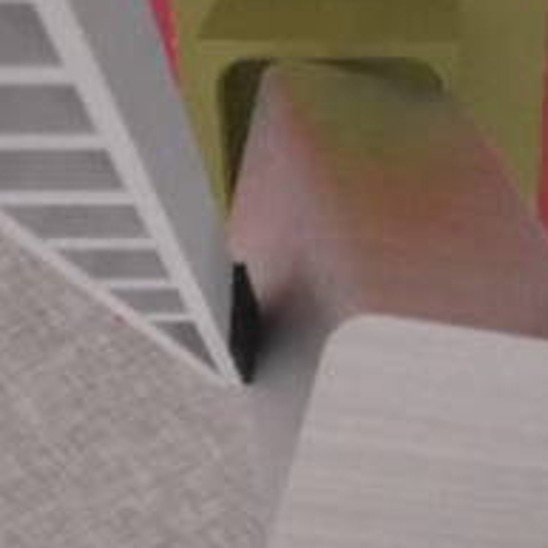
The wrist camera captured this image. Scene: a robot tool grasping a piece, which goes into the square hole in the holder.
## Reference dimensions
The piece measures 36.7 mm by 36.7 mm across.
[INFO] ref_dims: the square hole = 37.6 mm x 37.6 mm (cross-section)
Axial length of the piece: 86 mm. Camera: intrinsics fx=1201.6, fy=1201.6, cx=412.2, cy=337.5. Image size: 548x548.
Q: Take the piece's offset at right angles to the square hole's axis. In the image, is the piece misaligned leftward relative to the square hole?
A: No

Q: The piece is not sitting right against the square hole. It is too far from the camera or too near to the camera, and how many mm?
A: Too near to the camera, by 1 mm.

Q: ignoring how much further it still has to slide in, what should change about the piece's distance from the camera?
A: make it farther

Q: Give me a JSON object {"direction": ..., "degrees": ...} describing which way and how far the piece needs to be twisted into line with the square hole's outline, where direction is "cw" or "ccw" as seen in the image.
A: {"direction": "ccw", "degrees": 16.2}

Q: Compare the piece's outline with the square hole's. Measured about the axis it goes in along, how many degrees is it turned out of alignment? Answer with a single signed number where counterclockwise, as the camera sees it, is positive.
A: -16.2 degrees

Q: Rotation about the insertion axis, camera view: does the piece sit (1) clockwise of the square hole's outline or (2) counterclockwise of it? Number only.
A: 1

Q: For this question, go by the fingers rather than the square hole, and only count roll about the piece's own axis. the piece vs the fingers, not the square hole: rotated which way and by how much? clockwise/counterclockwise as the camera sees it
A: clockwise, 16.0°

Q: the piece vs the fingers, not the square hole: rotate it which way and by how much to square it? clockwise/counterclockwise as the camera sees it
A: counterclockwise, 16.0°

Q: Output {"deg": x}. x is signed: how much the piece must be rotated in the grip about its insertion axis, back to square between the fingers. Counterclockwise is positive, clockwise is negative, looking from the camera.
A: {"deg": 16.0}

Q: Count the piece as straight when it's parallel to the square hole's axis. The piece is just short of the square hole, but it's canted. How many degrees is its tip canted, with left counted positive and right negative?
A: +11.2°

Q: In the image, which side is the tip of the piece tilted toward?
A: Left

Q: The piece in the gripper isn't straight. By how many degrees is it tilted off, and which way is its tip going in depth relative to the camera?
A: 4.6°, tip away from the camera

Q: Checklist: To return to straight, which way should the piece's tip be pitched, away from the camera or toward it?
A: The tip should be pitched 4.6° toward the camera.

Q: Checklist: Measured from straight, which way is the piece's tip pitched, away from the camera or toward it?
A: The tip is pitched 4.6° away from the camera.
